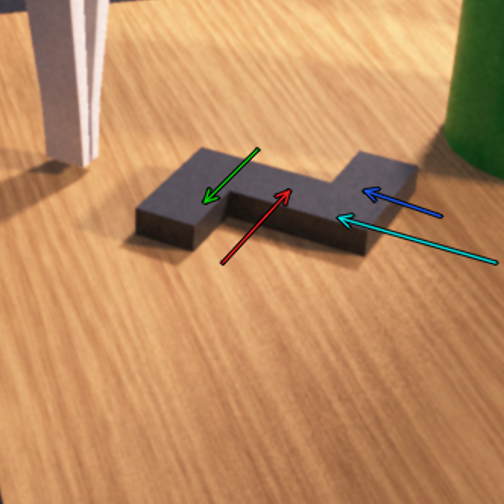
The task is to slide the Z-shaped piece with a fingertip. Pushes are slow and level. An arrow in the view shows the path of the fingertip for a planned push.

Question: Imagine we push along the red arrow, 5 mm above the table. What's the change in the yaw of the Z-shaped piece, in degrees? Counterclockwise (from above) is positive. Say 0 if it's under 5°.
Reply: 0
